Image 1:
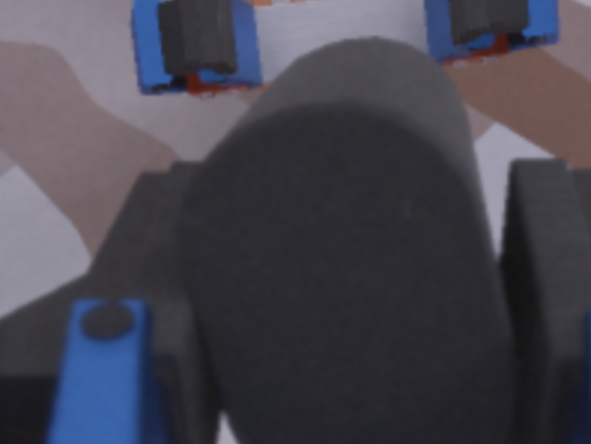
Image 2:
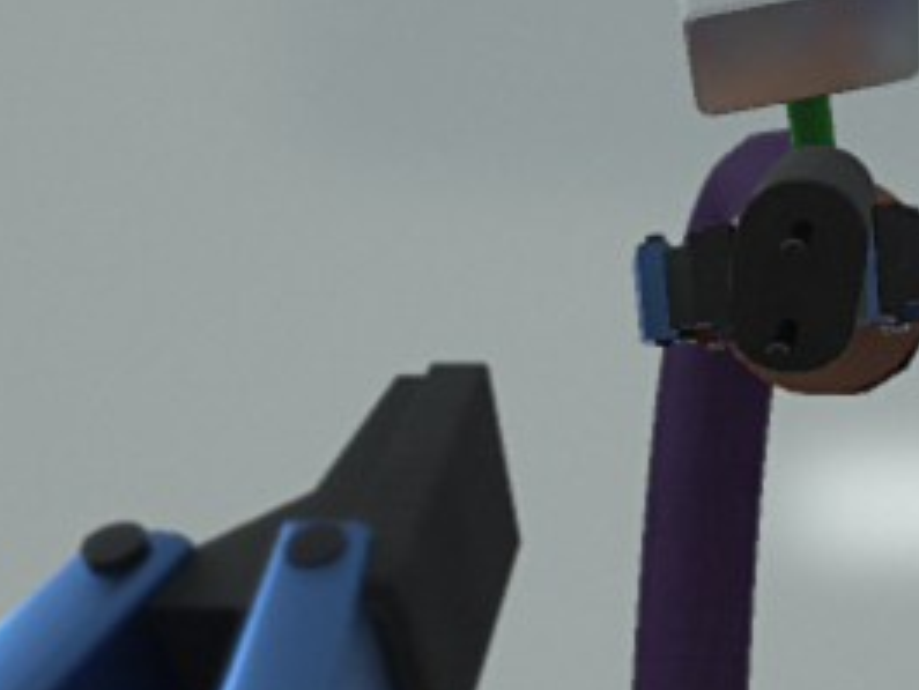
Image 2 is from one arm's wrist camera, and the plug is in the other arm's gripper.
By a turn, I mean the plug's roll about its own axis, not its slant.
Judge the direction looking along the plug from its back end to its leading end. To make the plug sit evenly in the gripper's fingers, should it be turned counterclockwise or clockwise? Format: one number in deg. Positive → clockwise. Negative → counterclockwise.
14

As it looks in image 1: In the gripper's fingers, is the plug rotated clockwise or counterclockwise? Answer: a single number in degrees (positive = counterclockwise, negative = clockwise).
14

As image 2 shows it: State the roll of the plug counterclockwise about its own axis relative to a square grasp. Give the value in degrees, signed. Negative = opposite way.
-14

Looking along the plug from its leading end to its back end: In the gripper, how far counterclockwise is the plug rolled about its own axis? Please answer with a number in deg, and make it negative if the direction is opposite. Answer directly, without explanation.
-14

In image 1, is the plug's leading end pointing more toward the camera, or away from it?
Away
